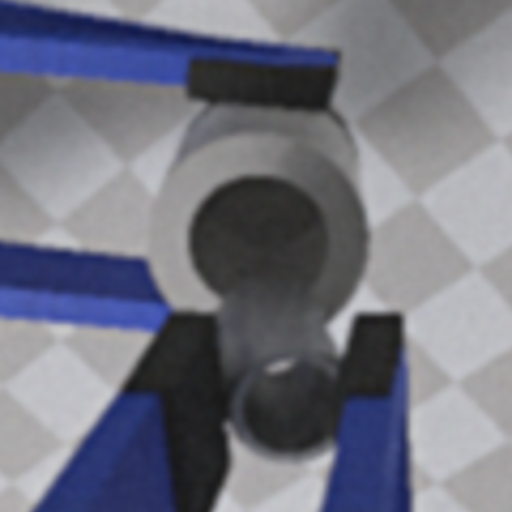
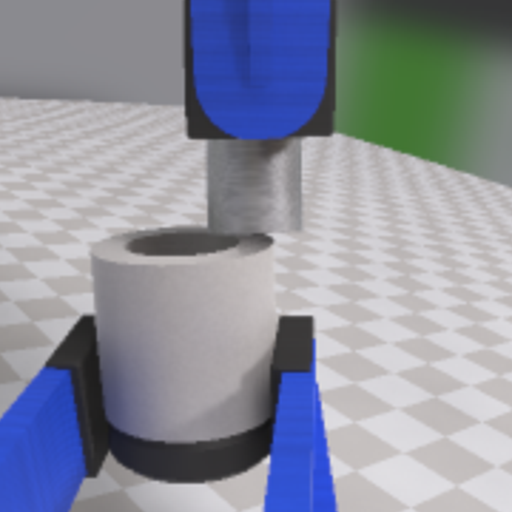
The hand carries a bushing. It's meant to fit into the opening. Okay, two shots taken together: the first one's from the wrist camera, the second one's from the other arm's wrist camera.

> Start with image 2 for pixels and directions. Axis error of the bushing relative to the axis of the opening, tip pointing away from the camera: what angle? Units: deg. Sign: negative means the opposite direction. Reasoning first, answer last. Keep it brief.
If it were straight, the bushing would be seen about 79° from end-on
It's seen about 88° from end-on
Its back end leans 88 - 79 = 9° farther from the camera, so its tip points closer to the camera
=> -9
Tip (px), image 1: (266, 330)
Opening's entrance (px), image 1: (258, 243)
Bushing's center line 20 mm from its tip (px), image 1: (288, 392)
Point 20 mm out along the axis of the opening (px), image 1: (251, 297)
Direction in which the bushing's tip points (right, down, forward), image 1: [-0.31, -0.32, 0.90]
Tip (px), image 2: (255, 232)
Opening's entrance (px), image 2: (181, 243)
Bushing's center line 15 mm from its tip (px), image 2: (253, 141)
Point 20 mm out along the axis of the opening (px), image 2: (177, 121)
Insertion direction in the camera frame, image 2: [0.00, 0.97, 0.26]
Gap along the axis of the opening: 1.4 mm
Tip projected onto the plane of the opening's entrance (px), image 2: (255, 240)
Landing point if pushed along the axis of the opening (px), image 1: (267, 326)
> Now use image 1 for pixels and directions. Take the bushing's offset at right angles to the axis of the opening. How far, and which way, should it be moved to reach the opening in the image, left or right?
2.4 mm left
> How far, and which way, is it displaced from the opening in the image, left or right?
2.4 mm right
